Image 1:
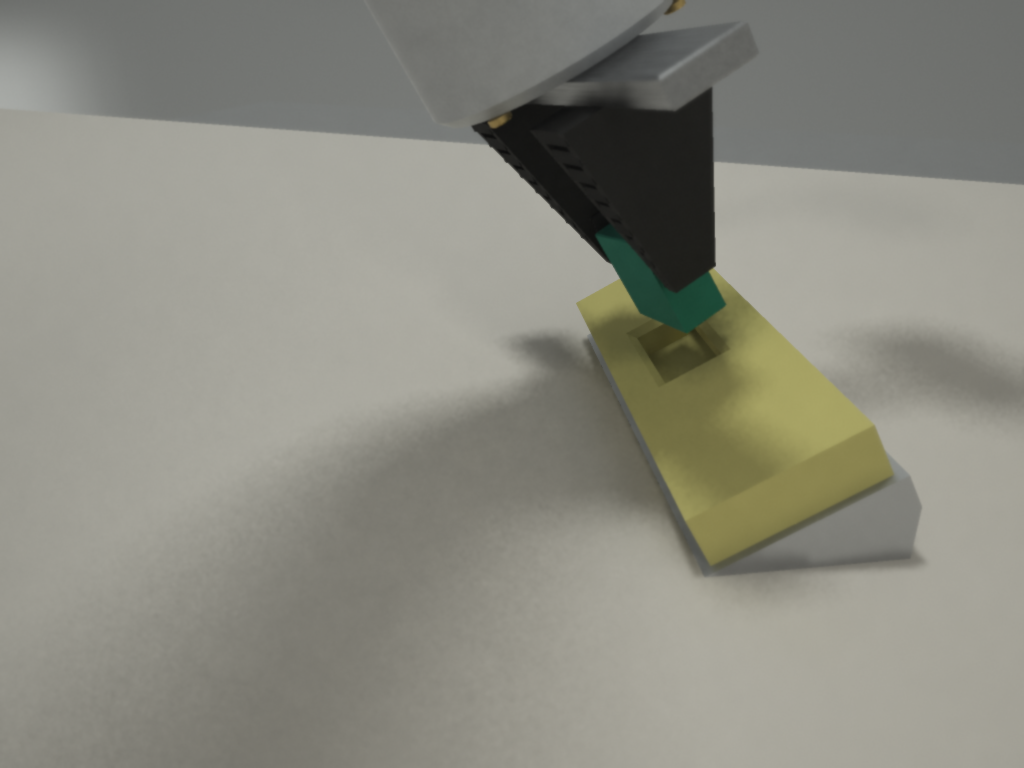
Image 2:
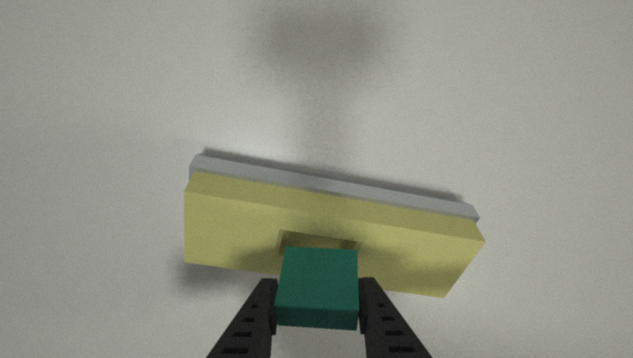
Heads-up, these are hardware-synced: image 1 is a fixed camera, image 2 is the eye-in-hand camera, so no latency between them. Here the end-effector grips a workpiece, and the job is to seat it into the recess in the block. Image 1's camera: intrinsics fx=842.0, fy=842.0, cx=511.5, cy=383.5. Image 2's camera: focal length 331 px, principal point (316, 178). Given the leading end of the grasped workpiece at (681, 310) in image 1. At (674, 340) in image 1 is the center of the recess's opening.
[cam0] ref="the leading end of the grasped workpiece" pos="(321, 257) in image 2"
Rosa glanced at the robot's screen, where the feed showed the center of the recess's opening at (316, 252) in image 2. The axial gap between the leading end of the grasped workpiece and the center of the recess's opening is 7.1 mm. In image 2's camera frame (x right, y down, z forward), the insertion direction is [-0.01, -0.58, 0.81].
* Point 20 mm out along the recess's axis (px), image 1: (642, 277)
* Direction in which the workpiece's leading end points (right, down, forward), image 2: [0.07, -0.60, 0.80]
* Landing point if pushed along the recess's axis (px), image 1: (692, 332)
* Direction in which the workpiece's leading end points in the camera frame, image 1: [0.52, 0.78, 0.36]
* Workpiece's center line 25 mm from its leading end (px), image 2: (316, 316)
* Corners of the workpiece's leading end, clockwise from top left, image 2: (285, 245), (357, 249), (355, 269), (287, 265)
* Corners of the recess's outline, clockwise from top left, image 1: (634, 332), (683, 305), (720, 349), (663, 380)
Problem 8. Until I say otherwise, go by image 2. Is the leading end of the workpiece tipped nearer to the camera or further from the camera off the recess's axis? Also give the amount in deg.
Nearer, 1°
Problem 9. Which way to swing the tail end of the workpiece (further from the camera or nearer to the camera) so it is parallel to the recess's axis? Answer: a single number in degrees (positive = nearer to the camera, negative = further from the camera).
1
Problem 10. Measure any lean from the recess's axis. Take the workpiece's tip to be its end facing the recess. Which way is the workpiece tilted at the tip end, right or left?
Right
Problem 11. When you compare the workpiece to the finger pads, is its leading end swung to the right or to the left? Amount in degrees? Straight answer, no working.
Right, 5°
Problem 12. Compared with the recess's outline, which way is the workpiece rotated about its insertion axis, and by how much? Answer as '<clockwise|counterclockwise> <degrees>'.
counterclockwise 13
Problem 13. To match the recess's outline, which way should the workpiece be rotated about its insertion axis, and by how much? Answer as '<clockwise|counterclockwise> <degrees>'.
clockwise 13
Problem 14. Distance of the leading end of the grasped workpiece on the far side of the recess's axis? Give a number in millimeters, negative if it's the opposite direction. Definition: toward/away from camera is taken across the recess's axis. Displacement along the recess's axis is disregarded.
-4.6
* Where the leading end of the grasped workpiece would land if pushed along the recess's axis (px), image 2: (321, 244)
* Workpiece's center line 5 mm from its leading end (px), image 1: (672, 294)
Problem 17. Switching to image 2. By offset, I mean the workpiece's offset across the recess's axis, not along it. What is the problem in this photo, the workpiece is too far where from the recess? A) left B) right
B
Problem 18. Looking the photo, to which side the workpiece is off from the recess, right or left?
Right
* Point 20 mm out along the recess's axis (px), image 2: (316, 293)
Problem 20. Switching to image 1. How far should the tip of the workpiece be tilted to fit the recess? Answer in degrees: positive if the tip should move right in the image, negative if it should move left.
-2°
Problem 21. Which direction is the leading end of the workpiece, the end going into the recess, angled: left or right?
right
